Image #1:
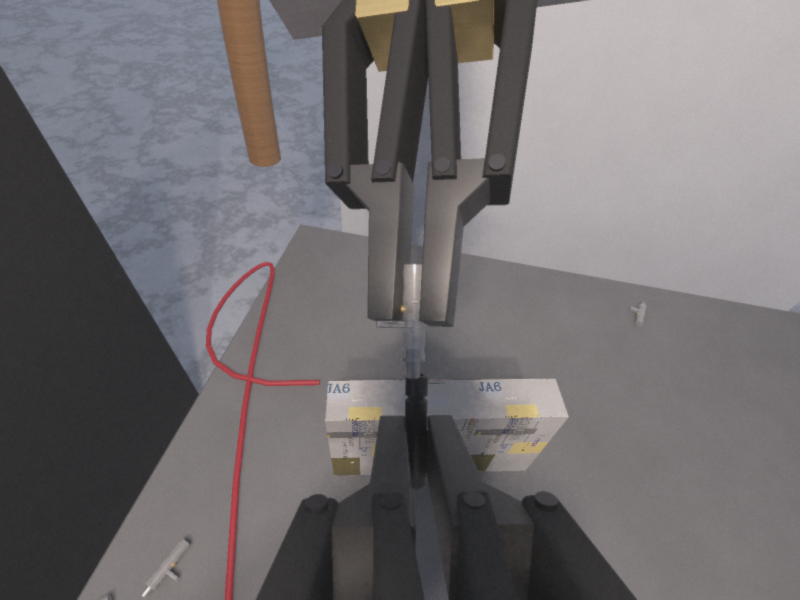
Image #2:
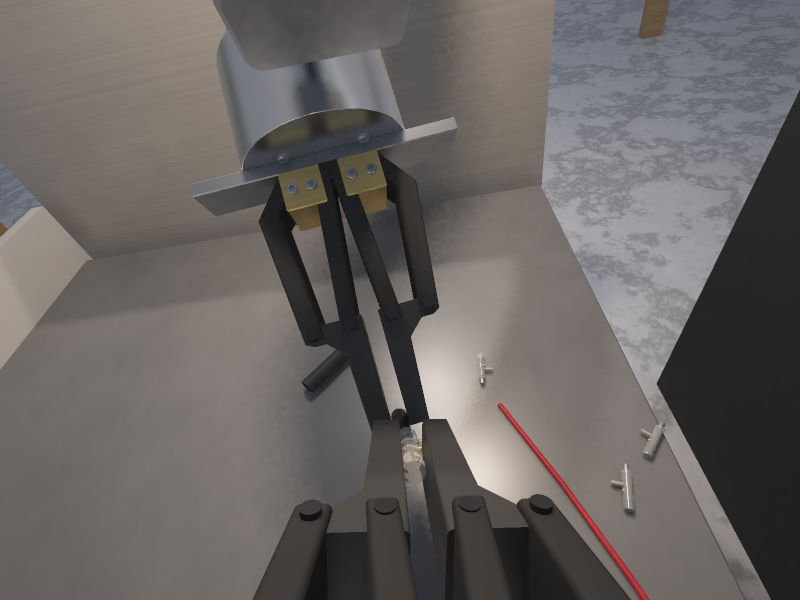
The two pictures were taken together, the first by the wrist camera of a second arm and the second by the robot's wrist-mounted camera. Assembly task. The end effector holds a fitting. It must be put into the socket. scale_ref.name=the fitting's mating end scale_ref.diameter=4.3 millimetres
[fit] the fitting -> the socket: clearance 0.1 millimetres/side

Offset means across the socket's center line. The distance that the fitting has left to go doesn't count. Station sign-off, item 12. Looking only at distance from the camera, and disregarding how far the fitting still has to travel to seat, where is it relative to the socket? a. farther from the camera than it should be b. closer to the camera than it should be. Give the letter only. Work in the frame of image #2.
b
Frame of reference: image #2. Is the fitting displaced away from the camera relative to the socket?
No
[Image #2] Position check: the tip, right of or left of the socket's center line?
Right
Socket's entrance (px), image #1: (416, 374)
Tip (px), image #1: (412, 377)
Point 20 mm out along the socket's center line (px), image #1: (417, 311)
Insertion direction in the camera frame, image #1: [-0.02, 1.00, 0.04]
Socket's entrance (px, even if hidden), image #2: (404, 443)
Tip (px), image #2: (405, 432)
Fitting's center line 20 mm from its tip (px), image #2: (410, 453)
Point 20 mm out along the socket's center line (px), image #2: (408, 465)
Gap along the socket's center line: 0.2 mm
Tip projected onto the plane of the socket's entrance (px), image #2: (405, 432)
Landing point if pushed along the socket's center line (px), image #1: (412, 377)
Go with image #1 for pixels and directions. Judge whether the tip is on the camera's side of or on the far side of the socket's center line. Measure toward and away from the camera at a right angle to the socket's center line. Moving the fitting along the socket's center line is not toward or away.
Camera's side
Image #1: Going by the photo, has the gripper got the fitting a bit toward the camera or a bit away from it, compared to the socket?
A bit toward the camera, 3.7 mm.
